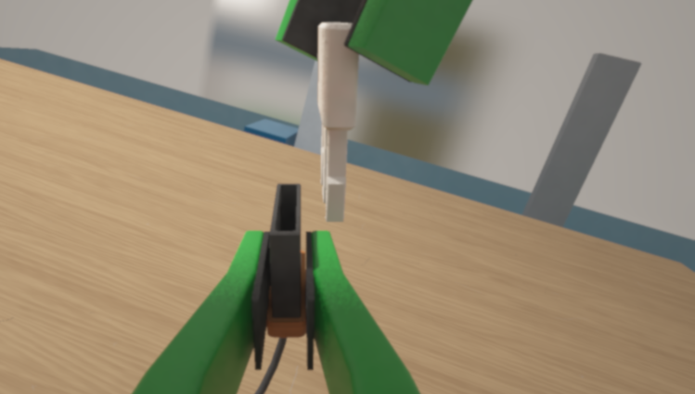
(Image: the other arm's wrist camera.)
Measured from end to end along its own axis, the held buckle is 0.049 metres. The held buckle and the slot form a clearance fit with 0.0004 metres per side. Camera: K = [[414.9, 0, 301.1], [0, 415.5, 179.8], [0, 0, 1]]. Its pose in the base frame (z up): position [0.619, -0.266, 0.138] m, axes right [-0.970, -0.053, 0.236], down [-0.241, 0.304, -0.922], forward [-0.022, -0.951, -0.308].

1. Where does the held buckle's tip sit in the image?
(331, 199)

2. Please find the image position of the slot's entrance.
(287, 204)

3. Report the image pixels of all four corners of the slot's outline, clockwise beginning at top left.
(280, 184), (297, 184), (296, 231), (274, 231)

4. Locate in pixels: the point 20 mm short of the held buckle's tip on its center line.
(333, 134)

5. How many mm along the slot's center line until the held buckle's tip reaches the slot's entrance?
1.4 mm

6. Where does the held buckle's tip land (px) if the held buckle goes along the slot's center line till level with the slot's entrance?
(330, 204)

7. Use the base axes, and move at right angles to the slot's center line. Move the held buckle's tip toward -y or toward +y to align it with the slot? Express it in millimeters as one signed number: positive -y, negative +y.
-1.3

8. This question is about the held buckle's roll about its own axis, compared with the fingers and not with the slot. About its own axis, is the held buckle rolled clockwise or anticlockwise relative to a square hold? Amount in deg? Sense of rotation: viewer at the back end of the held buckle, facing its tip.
Clockwise, 24°

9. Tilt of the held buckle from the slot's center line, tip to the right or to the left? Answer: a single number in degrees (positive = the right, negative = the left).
0

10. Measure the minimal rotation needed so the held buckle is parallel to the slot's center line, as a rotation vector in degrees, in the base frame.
[0, 0, 0]

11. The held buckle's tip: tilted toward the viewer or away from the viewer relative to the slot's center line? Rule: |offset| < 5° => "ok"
ok

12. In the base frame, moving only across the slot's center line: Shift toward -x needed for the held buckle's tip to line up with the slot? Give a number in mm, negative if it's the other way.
-12.6

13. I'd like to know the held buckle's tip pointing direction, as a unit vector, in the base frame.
[-0.23, -0.06, -0.97]

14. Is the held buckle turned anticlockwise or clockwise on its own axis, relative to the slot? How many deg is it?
0°

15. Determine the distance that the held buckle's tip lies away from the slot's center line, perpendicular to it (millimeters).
13.0 mm
